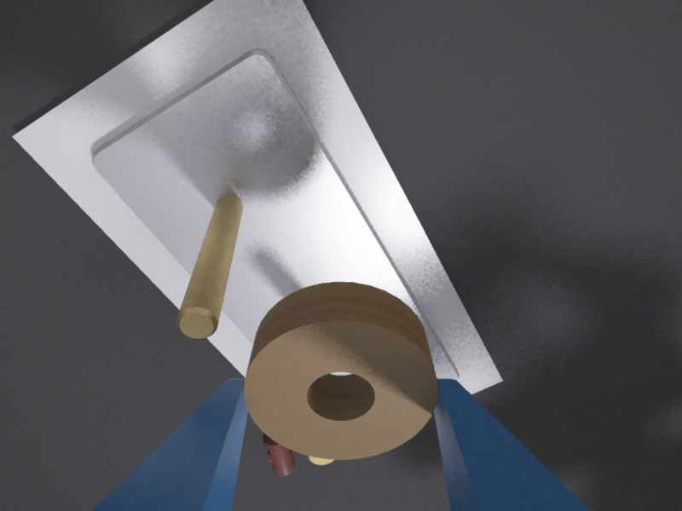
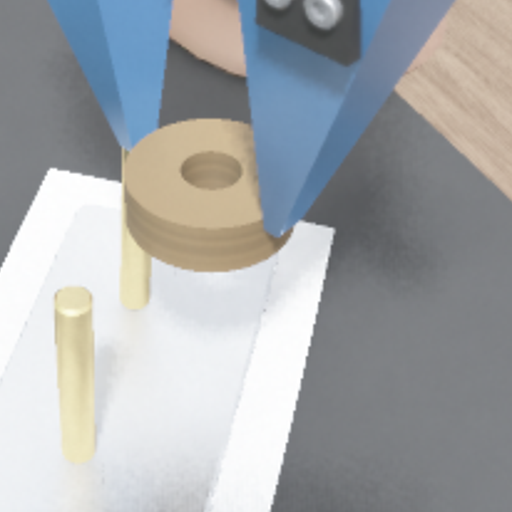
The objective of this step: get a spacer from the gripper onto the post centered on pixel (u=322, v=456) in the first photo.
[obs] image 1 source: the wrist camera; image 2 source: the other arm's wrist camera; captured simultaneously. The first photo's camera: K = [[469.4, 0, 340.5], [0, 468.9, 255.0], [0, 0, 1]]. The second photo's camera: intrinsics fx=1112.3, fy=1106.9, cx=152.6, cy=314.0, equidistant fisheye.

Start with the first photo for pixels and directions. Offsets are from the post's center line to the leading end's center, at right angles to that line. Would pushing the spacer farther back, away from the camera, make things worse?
No

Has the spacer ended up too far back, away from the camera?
No

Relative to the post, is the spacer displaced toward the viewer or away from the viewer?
Toward the viewer

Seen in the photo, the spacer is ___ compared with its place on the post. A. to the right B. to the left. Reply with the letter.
A

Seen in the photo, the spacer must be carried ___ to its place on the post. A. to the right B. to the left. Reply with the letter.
B

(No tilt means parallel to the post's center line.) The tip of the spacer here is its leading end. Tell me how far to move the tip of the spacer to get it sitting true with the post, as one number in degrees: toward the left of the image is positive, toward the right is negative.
5°
